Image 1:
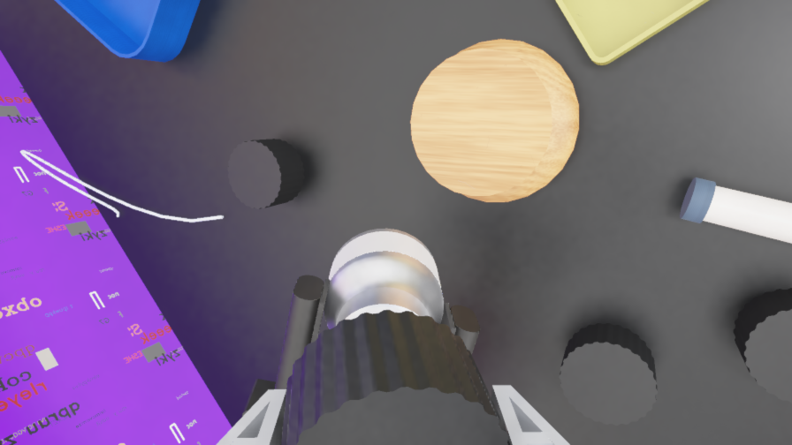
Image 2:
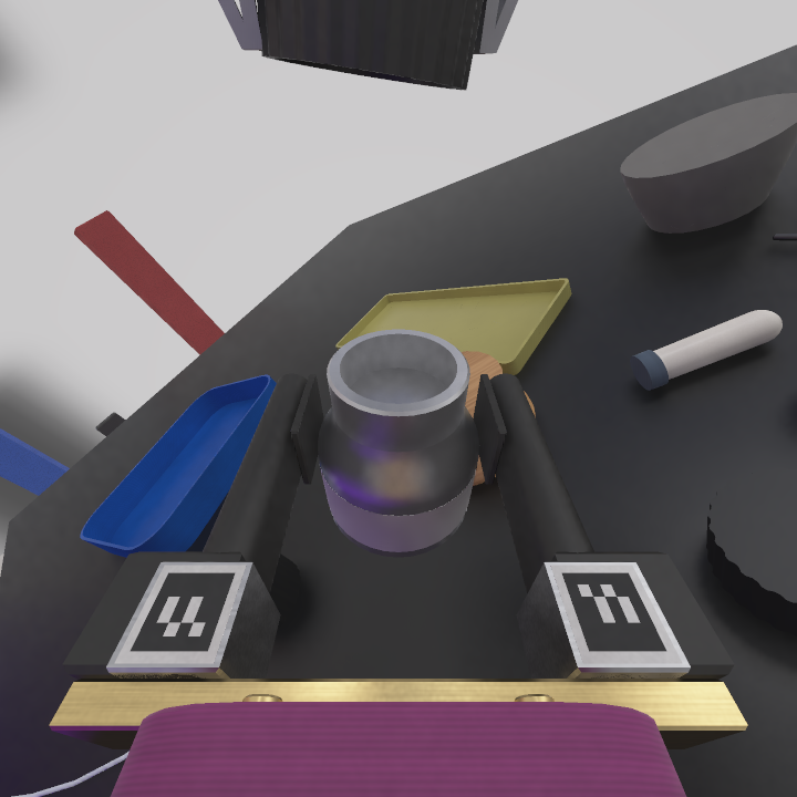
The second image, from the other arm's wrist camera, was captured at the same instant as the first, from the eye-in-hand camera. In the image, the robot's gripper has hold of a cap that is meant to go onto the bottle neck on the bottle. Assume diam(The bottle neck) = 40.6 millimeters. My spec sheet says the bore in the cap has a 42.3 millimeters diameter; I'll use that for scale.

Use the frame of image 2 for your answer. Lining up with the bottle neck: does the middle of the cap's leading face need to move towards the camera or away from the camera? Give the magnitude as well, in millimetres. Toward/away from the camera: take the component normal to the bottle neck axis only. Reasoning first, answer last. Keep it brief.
Image 2: leading end at (368, 74), bottle neck at (398, 364)
Image 1: leading end at (383, 391), bottle neck at (383, 349)
Let g be the gap along the axis, d the offset away from image 2's camera, and s the offset to the right in image 2
s ≈ -6.0 mm
In image 2 it looks 68.6 mm out along the axis: 0.81 g + 0.59 d + 0.02 s = 68.6
In image 1 it looks 10.1 mm out along the axis: 0.59 g - 0.79 d + 0.15 s = 10.1
Solving: g = 61.5 mm, d = 32.0 mm
Final answer: Towards, 32.0 mm
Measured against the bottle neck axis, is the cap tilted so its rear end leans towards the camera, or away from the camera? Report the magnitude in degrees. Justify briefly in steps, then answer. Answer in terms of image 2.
If it were straight, the cap would be seen about 91° from end-on
It's seen about 91° from end-on
Its rear end leans 91 - 91 = 0°
Final answer: 0°
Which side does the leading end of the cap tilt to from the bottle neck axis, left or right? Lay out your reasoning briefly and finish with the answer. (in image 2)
Leading end at (368, 74)
10 mm back along its center line: (371, 13)
If it were straight, that would be at (365, 12)
The difference has a component of 5.5 px right
At about 4.57 px/mm, that's 5.5 / 4.57 = 1.2 mm
Its rear end leans asin(1.2 / 10) = 7° that way, so its leading end points left
Final answer: Left
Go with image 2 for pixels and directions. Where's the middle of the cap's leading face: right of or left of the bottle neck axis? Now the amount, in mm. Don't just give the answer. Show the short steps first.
Leading end at (368, 74), bottle neck at (398, 364)
Gap along the axis ≈ 61.6 mm
Pushed straight on, it lands at (377, 310)
Its miss has a component of 19.0 px left
Scale that way ≈ 3.15 px/mm
Offset = 19.0 / 3.15 = 6.0 mm
Final answer: Left, 6.0 mm
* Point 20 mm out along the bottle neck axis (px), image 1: (383, 384)
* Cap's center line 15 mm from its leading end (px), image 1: (391, 439)
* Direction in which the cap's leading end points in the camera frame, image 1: [-0.14, -0.37, 0.92]
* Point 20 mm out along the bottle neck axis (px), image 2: (398, 298)
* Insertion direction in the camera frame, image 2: [0.00, 0.75, 0.66]
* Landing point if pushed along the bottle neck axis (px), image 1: (384, 275)
